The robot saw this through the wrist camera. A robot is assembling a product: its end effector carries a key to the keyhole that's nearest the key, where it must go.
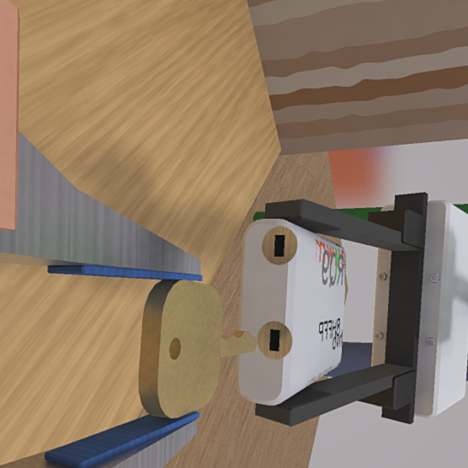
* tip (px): (253, 340)
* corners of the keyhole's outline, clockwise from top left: (270, 329), (280, 329), (279, 351), (269, 350)
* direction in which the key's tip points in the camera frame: [0.28, 0.06, 0.96]
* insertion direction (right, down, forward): [0.40, -0.01, 0.92]
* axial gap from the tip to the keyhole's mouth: 11.9 mm
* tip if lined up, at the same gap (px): (258, 344)
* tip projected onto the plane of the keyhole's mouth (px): (269, 336)

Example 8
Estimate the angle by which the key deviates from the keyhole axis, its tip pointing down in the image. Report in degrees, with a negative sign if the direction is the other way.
3

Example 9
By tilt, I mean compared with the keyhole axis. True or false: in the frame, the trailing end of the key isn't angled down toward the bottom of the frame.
True

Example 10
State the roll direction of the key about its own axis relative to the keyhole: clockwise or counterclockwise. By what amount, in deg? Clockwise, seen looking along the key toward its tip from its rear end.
counterclockwise, 2 degrees

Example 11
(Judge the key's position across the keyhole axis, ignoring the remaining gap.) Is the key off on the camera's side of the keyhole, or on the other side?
the other side

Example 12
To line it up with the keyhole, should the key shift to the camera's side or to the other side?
the camera's side

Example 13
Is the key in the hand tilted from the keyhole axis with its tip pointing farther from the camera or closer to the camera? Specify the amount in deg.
farther, 8 degrees

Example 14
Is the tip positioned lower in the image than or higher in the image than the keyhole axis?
higher

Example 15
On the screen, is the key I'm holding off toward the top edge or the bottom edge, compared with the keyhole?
top
